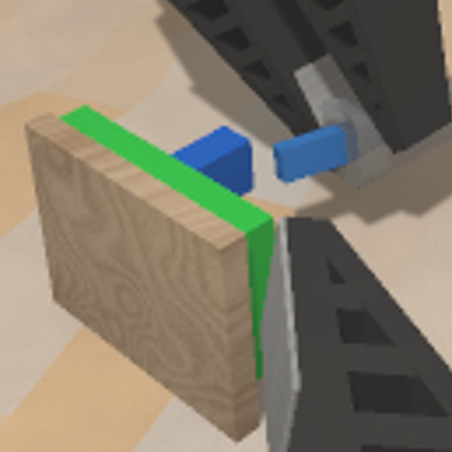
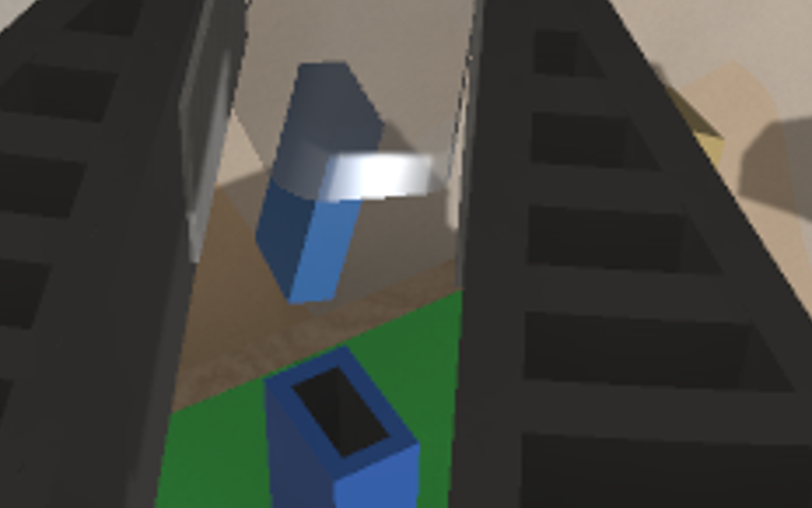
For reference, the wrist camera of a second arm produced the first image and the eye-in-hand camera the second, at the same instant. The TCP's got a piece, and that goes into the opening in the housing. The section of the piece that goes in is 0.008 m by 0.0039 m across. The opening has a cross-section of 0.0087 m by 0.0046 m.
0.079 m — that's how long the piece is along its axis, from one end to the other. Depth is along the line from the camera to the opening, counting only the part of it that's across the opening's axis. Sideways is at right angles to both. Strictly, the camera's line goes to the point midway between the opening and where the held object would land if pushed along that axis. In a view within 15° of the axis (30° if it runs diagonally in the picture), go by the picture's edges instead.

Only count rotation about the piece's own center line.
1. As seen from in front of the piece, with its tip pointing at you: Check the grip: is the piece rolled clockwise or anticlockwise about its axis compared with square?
clockwise

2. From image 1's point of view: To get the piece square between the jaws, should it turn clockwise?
no

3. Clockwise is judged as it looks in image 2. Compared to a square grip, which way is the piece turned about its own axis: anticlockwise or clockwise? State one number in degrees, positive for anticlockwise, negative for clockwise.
+28
